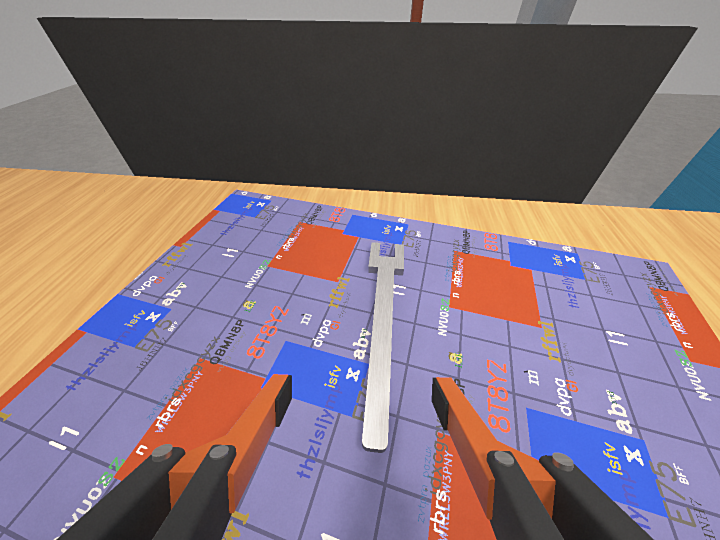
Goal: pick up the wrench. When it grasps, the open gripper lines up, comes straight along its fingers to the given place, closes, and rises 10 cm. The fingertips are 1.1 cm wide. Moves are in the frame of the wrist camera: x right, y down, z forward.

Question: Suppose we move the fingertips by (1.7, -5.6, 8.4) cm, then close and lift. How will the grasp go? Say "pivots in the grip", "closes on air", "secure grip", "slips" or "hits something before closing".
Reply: closes on air

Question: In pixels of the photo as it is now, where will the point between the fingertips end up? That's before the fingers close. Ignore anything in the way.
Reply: (383, 264)

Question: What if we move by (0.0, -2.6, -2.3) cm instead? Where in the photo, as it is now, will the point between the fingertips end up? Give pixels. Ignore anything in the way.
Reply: (362, 341)

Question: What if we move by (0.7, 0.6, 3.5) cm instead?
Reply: (374, 372)

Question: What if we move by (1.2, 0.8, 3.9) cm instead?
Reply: (381, 374)
